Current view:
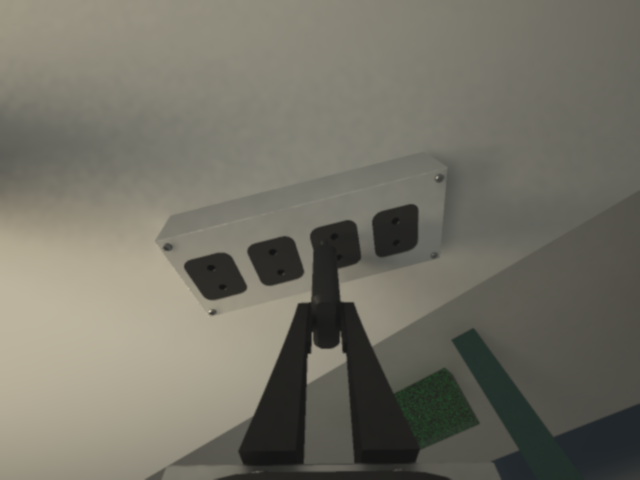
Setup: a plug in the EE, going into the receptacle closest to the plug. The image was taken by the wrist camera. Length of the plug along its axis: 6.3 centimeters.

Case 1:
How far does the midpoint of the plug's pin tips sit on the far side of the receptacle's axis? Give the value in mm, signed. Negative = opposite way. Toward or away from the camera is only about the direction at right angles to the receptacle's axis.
-2.6
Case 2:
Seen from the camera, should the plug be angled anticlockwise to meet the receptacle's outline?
Yes
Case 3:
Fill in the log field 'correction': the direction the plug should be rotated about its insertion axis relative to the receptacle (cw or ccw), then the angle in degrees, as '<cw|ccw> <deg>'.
ccw 10
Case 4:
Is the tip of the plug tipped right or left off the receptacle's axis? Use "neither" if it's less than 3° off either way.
Right
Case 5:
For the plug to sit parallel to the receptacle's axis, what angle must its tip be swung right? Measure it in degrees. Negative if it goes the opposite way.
-7
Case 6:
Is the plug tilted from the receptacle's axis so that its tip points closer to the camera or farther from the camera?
Farther
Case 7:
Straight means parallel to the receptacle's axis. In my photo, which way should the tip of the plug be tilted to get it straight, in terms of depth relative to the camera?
Toward the camera
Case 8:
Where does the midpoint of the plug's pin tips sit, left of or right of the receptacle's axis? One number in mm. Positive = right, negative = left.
-9.1
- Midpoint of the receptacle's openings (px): (336, 247)
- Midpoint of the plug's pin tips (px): (324, 253)
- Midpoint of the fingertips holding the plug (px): (326, 306)
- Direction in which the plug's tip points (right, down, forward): [0.00, -0.51, 0.86]
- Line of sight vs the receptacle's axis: 39°
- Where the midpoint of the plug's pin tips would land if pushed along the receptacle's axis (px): (323, 248)
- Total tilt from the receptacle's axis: 10°
